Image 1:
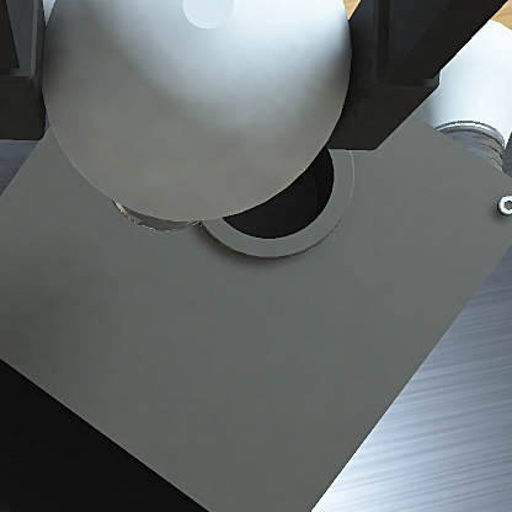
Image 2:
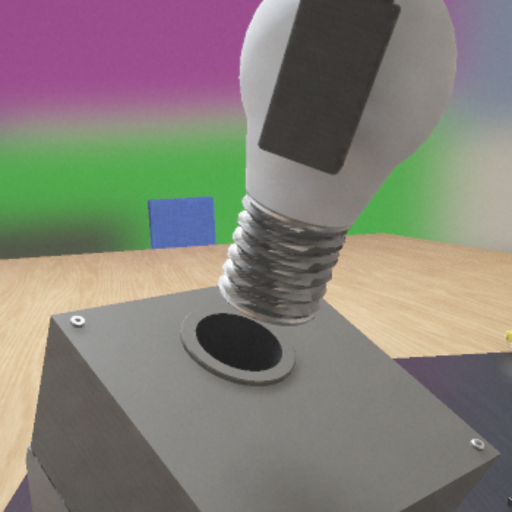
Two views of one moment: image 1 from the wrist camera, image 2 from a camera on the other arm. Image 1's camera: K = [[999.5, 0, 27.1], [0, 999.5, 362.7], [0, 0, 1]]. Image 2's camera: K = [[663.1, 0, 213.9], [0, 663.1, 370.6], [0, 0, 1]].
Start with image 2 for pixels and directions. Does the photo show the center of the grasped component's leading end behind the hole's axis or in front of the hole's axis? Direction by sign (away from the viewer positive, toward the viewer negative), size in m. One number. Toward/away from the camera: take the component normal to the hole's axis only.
-0.0223

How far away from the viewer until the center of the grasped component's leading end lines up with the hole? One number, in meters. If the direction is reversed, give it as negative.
0.0223

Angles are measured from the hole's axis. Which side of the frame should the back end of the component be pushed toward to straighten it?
Right

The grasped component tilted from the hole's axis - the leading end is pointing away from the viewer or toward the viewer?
toward

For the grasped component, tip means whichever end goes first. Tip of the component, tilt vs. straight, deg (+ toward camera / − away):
4.5°
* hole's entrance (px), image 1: [269, 176]
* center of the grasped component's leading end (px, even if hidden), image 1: [167, 168]
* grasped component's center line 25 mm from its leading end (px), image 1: [176, 129]
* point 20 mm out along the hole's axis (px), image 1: [279, 156]
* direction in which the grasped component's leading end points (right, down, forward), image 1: [0.07, 0.07, 0.99]
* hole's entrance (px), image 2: [239, 341]
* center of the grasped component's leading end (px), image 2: [267, 300]
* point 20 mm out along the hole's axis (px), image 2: [260, 286]
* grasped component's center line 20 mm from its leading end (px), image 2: [292, 225]
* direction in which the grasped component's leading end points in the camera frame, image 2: [-0.25, 0.80, 0.55]
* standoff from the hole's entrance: 0.0297 m
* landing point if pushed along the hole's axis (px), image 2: [232, 387]
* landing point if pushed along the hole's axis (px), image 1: [168, 197]

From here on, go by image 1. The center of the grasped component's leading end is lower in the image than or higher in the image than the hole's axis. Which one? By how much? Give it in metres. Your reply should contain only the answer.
0.0039 m lower
